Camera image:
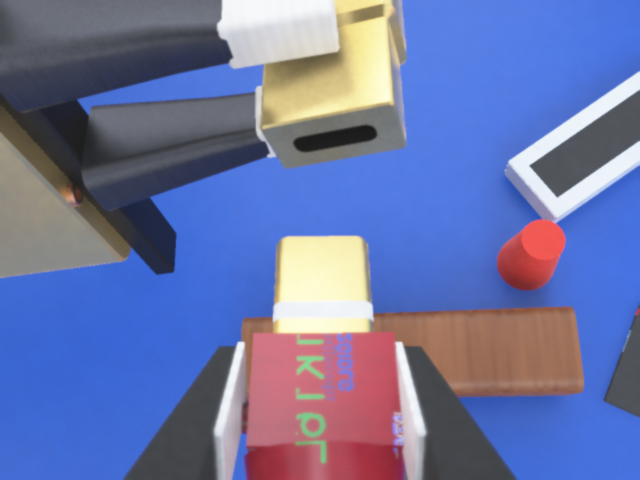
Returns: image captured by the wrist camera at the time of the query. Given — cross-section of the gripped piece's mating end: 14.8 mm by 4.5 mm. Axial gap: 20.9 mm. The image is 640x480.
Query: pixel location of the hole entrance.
(334, 139)
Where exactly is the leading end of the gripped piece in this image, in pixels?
(322, 244)
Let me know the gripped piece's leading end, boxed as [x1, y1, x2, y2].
[278, 236, 365, 252]
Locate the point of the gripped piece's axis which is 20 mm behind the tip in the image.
(323, 356)
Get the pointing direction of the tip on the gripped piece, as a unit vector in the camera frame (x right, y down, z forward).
[-0.01, -0.80, 0.60]
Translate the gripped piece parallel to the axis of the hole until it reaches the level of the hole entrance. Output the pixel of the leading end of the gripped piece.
(321, 140)
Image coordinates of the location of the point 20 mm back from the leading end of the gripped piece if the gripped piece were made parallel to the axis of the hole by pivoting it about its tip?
(323, 364)
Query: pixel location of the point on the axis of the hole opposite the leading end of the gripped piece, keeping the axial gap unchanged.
(336, 243)
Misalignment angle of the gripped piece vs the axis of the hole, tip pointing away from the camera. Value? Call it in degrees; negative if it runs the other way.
8.9
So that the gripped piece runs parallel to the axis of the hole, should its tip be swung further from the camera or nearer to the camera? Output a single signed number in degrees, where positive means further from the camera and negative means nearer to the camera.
-8.9
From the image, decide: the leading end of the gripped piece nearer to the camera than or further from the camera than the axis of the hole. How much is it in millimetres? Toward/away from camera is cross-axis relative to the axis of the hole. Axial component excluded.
0 mm
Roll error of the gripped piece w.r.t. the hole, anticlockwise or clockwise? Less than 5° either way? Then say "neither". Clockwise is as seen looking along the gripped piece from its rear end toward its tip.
clockwise
